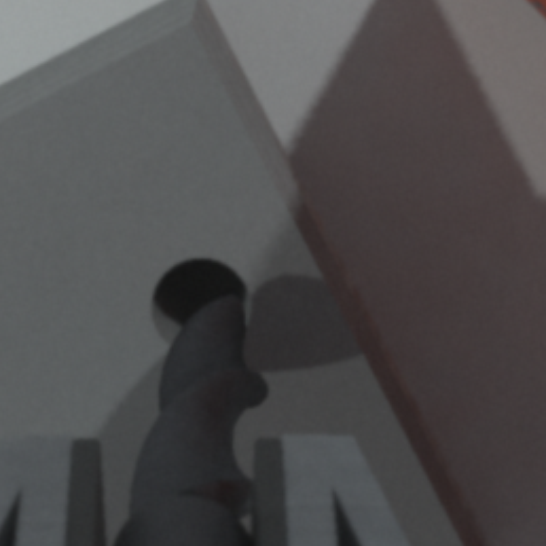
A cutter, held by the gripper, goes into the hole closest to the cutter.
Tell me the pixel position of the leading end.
(221, 343)
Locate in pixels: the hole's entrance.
(201, 307)
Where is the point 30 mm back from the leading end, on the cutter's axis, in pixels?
(199, 480)
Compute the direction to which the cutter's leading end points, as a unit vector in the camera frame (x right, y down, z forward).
[0.07, -0.02, 1.00]
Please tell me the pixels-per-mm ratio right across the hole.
11.8
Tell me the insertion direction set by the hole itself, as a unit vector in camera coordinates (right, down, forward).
[0.00, -0.02, 1.00]
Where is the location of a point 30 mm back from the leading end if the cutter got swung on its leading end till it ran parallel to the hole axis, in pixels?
(230, 484)
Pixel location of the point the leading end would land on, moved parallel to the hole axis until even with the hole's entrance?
(220, 330)
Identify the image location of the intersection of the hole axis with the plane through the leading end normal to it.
(201, 318)
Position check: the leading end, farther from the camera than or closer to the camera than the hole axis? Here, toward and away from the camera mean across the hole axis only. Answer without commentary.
farther
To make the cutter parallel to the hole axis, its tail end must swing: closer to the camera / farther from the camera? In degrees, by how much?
farther, 1°
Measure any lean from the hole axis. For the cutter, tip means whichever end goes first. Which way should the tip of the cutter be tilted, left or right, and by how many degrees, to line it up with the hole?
Left, 4 degrees
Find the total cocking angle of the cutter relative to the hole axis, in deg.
4°
